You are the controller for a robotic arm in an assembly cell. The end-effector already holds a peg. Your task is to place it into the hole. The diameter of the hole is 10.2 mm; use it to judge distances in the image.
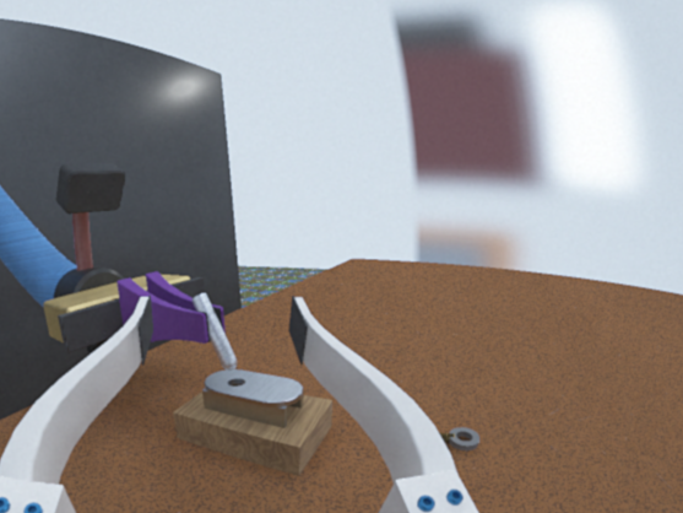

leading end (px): x=232, y=369
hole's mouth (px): x=236, y=382
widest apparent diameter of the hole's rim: 18 px
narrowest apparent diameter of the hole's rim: 8 px
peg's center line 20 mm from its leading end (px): x=216, y=335
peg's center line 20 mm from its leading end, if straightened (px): x=229, y=334
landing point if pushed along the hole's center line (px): x=234, y=387

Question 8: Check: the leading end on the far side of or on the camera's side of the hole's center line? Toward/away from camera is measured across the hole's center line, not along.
camera's side

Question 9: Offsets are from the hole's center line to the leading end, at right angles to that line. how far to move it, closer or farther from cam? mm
farther, 6.0 mm

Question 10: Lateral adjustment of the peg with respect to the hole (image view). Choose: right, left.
Right

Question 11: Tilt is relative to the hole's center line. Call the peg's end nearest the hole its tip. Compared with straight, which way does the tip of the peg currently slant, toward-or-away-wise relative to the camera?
Toward the camera

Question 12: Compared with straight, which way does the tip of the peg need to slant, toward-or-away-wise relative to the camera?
Away from the camera

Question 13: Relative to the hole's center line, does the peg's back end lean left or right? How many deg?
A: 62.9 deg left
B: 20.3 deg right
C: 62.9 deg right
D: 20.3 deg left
D

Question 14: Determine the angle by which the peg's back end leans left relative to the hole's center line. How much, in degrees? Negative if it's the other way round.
20.3
